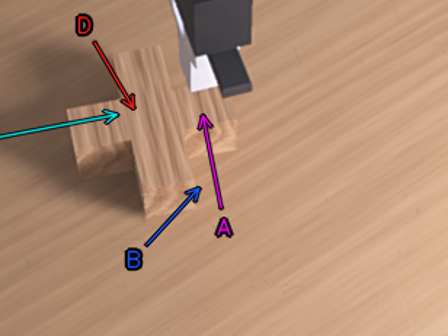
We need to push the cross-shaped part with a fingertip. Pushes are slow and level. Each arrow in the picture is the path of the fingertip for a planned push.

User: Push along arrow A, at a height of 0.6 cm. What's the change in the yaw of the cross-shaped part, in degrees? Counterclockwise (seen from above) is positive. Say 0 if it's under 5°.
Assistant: 31
